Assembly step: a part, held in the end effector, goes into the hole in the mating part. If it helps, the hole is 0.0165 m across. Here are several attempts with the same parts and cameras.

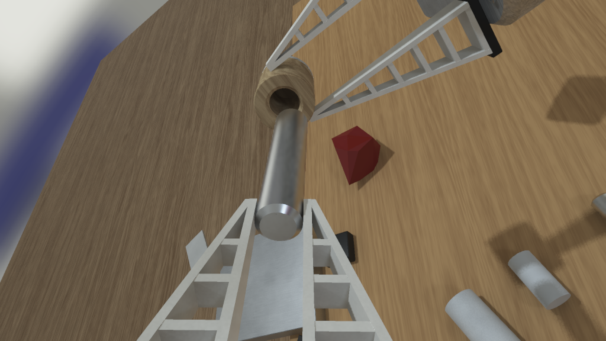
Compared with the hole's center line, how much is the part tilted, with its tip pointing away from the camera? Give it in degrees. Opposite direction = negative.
-1.7
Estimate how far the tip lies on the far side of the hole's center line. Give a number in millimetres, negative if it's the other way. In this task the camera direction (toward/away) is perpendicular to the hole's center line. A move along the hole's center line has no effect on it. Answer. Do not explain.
3.8
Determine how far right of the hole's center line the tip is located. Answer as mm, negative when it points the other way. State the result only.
4.8
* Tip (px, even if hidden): [291, 121]

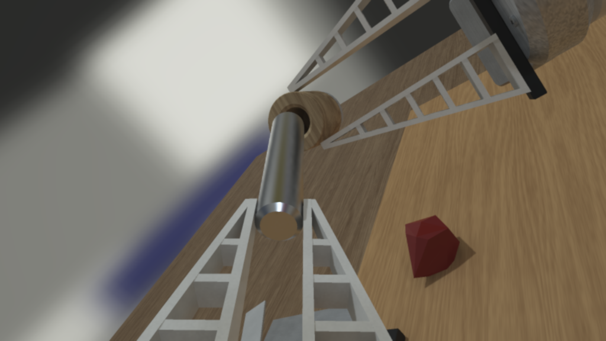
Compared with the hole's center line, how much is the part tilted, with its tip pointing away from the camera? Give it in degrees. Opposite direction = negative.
17.4
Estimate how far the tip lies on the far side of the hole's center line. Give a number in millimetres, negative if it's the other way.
-1.7
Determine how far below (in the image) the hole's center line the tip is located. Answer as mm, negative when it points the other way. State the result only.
0.6
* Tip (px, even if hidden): [288, 125]

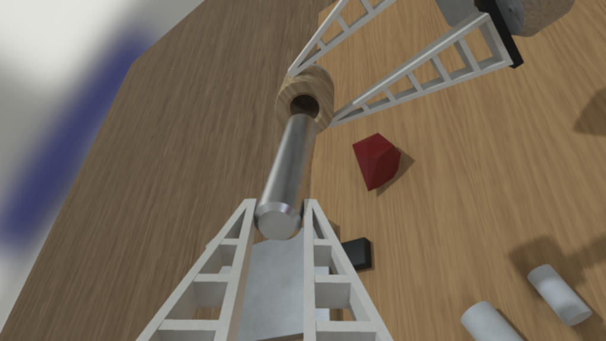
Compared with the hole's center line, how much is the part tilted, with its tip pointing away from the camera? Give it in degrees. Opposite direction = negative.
-0.4
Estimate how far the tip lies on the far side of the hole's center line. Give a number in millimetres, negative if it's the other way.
2.2
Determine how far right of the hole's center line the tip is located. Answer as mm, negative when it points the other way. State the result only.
0.5
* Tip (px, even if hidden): [301, 127]
